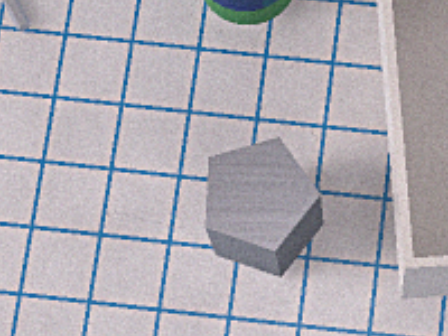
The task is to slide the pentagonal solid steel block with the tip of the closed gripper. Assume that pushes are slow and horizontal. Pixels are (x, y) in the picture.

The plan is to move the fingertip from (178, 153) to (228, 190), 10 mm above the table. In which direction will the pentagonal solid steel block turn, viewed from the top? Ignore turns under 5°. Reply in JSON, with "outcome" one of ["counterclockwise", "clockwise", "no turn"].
{"outcome": "no turn"}
